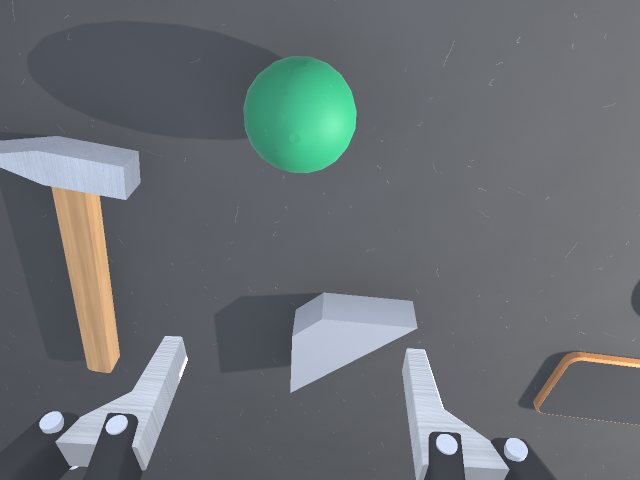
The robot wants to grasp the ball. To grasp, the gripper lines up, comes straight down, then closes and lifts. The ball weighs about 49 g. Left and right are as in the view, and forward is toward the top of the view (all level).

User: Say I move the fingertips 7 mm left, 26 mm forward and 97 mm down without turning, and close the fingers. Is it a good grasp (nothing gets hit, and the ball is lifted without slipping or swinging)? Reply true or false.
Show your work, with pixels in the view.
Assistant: Open fingertips: [225, 134] and [369, 139]
Their height above the table: 51 mm
Way in: clear.
The fingers overlap it by 3 mm from their tips.
They meet a corner or a slope.
That's too steep for friction to hold.
Answer: false
